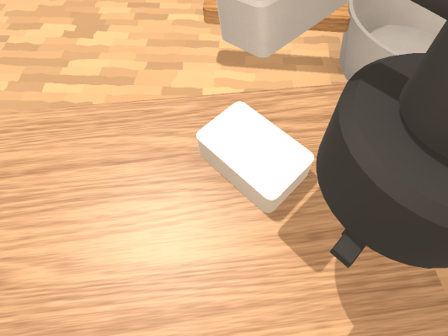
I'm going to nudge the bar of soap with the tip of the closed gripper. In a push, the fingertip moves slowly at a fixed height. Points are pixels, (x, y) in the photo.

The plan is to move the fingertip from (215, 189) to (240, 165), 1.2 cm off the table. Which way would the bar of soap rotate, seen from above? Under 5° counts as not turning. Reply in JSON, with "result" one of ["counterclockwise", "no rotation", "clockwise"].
{"result": "no rotation"}
